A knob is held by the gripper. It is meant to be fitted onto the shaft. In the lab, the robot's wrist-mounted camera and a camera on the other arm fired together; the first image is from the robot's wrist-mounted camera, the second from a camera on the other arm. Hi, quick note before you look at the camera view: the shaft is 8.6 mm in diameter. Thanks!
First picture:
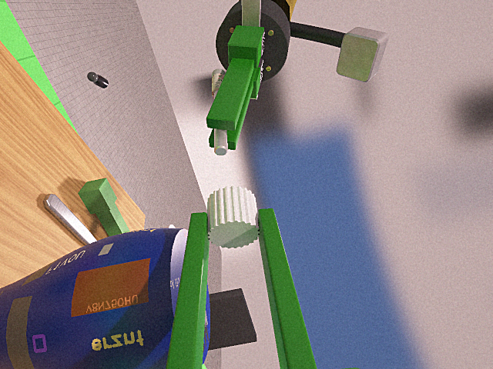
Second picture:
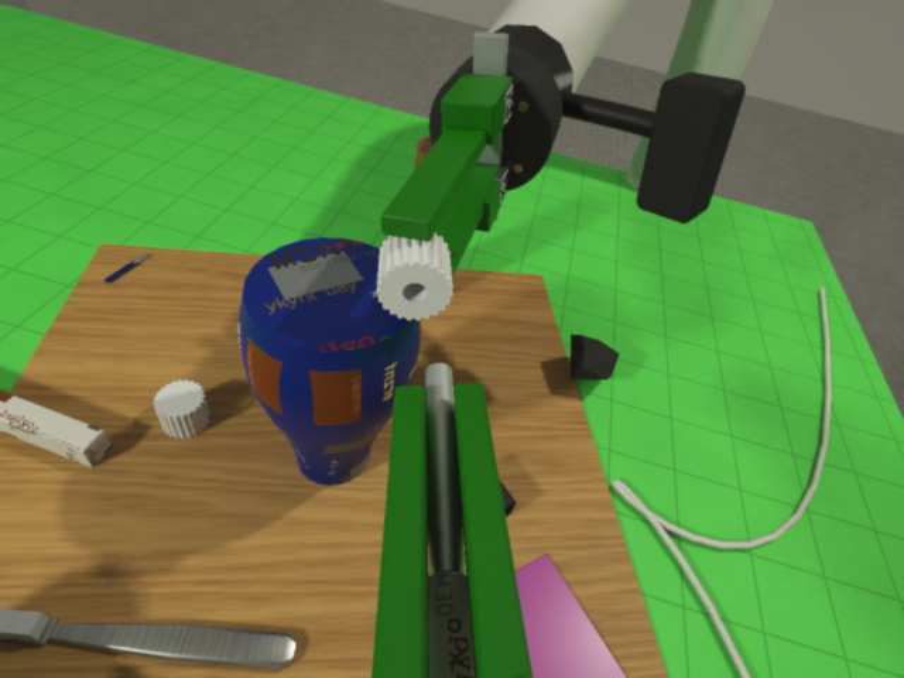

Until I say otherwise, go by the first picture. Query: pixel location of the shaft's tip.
(220, 151)
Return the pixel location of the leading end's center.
(231, 201)
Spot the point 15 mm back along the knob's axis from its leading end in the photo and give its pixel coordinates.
(233, 223)
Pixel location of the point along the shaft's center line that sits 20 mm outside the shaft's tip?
(221, 175)
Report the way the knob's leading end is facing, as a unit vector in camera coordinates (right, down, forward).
[-0.09, -0.75, 0.66]
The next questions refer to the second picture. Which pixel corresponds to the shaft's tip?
(438, 370)
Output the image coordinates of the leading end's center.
(414, 292)
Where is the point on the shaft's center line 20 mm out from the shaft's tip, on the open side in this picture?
(436, 328)
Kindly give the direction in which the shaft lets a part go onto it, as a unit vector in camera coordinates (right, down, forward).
[0.05, 0.68, -0.73]
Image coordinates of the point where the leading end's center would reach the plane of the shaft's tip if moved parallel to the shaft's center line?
(414, 360)
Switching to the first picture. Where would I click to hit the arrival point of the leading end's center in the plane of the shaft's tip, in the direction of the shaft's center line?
(229, 159)
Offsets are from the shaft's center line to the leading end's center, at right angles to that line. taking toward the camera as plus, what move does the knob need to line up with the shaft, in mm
+7.2 mm
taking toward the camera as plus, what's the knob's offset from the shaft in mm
-7.2 mm
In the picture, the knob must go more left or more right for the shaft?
More left
